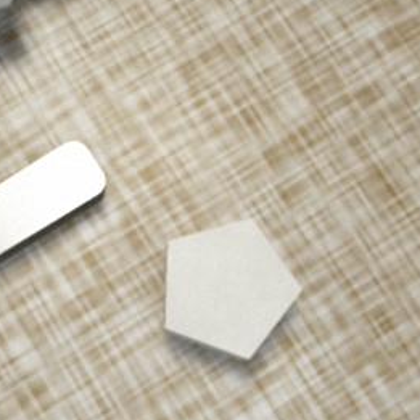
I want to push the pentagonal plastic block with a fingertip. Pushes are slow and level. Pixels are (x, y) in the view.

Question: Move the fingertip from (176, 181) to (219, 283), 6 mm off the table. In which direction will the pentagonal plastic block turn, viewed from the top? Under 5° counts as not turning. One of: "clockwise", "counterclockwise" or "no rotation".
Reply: no rotation
